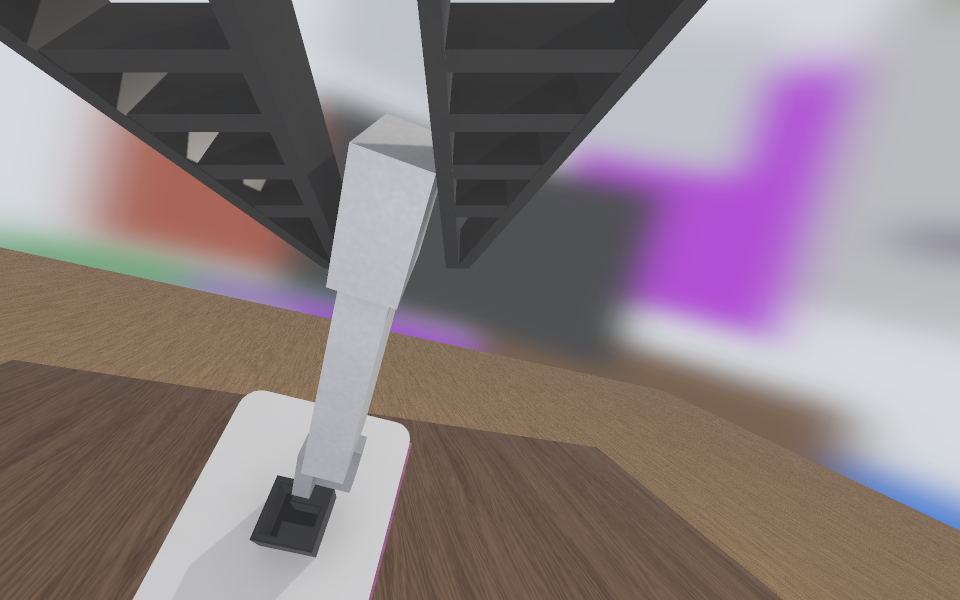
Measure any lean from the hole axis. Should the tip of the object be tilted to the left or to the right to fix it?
The tip should be tilted to the right.

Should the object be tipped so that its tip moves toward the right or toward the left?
Its tip should move toward the right.

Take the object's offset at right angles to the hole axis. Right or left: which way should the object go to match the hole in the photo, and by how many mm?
Left, 8 mm

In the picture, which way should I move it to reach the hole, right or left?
left

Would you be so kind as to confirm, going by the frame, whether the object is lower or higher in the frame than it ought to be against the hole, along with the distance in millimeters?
Higher, 4 mm

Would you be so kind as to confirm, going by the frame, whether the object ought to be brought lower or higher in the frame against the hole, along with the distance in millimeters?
Lower, 4 mm

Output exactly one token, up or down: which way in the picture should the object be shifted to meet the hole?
down

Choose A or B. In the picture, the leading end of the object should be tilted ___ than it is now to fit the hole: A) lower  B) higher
B

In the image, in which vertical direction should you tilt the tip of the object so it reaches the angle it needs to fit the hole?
Up
